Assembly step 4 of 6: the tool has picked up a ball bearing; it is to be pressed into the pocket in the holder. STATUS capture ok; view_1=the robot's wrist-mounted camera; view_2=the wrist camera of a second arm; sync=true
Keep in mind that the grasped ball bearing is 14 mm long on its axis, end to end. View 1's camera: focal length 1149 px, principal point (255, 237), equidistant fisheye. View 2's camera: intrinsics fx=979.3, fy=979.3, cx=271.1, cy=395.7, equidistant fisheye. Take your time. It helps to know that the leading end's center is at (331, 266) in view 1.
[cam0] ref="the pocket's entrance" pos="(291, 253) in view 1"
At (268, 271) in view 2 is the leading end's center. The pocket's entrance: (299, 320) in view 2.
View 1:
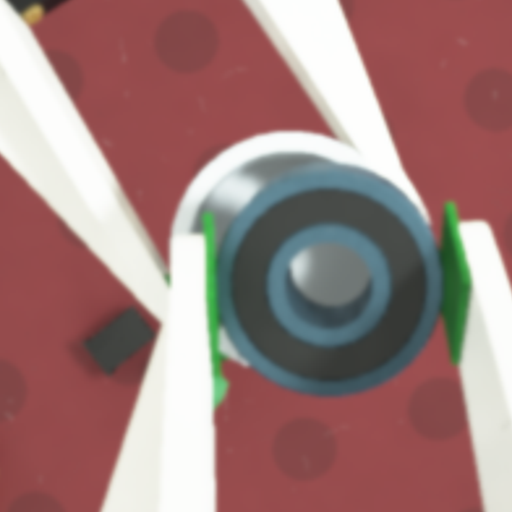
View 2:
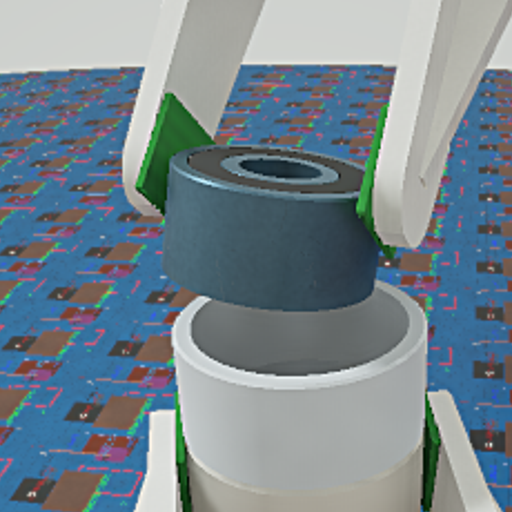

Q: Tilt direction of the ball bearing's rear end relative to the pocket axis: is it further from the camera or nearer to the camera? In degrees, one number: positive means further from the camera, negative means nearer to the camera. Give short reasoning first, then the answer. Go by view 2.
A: If it were straight, the ball bearing would be seen about 66° from end-on
It's seen about 71° from end-on
Its rear end leans 71 - 66 = 5° further from the camera, so its leading end points nearer to the camera
=> 5
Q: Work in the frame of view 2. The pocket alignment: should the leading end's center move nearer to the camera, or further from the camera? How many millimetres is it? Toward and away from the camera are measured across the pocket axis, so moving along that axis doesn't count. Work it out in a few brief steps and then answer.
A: Leading end at (268, 271), pocket at (299, 320)
Gap along the axis ≈ 5.6 mm
Pushed straight in, it lands at (270, 308)
Its miss has a component of 13.5 px further from the camera
Scale that way ≈ 3.33 px/mm
Offset = 13.5 / 3.33 = 4.1 mm
=> Nearer, 4.1 mm
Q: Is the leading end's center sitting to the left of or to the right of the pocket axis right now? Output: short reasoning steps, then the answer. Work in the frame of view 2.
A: Leading end at (268, 271), pocket at (299, 320)
Gap along the axis ≈ 5.6 mm
Pushed straight in, it lands at (270, 308)
Its miss has a component of 28.4 px to the left
Scale that way ≈ 7.43 px/mm
Offset = 28.4 / 7.43 = 3.8 mm
=> Left
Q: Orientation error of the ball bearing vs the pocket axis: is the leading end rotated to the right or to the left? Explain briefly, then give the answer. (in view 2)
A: Leading end at (268, 271)
10 mm back along its center line: (276, 199)
If it were straight, that would be at (264, 201)
The difference has a component of 12.7 px to the right
At about 7.69 px/mm, that's 12.7 / 7.69 = 1.7 mm
Its rear end leans asin(1.7 / 10) = 10° that way, so its leading end points to the left
=> Left
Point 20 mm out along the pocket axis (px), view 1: (297, 253)
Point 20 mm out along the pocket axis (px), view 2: (292, 177)
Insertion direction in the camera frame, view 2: [0.05, 0.85, 0.52]
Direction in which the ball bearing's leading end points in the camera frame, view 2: [-0.11, 0.89, 0.44]
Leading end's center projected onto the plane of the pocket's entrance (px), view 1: (328, 265)
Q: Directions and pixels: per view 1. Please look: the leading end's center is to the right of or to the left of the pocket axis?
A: Right
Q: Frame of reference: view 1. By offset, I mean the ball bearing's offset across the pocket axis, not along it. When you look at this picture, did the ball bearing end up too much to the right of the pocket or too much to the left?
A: right
